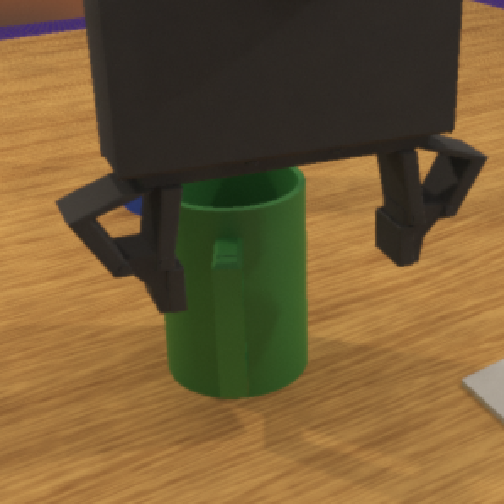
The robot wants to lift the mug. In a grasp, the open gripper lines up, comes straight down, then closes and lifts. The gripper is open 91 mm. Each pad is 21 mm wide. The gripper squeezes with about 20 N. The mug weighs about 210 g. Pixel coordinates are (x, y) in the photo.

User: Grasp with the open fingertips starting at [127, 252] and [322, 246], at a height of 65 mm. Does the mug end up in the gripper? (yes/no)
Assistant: yes
